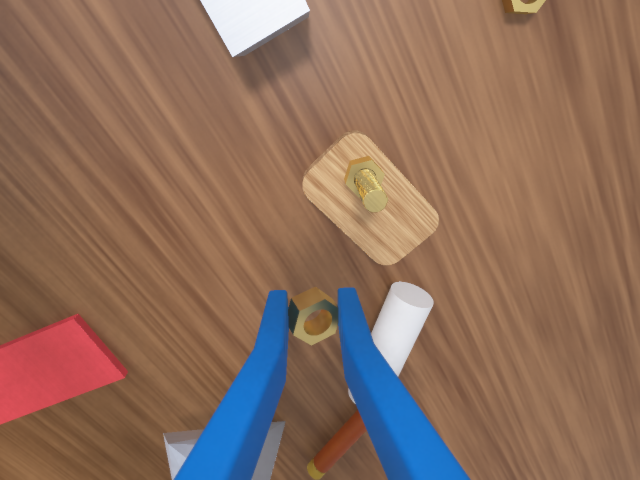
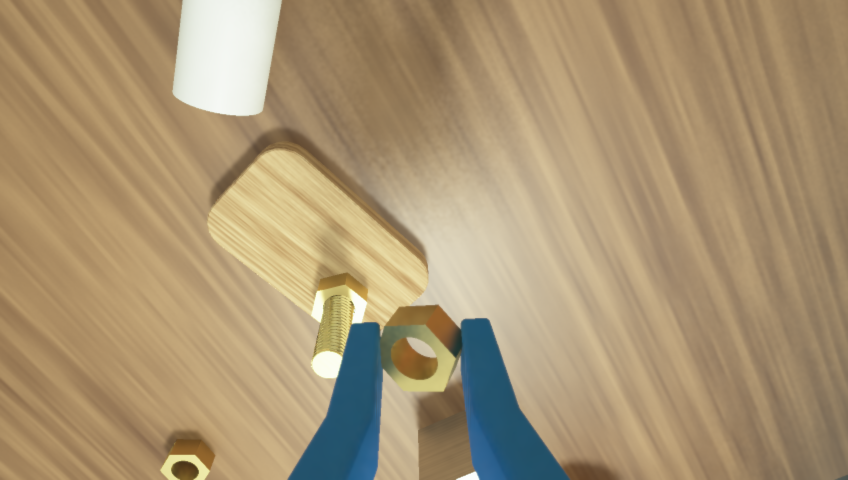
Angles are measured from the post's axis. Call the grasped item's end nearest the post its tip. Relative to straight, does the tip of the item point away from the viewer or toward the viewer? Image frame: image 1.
toward
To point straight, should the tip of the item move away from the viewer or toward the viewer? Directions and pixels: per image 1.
away
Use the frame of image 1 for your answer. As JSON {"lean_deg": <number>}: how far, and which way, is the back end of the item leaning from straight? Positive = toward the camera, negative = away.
{"lean_deg": -4.7}
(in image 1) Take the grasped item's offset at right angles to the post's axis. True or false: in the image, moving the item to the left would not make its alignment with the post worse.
False
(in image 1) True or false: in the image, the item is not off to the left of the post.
False
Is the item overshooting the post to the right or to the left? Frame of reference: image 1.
left
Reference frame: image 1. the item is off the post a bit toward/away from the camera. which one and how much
away, 23.2 mm
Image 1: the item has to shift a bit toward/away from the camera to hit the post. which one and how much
toward, 23.2 mm
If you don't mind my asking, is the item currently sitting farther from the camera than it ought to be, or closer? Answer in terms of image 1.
farther
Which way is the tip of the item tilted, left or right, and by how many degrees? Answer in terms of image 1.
Left, 20.9 degrees
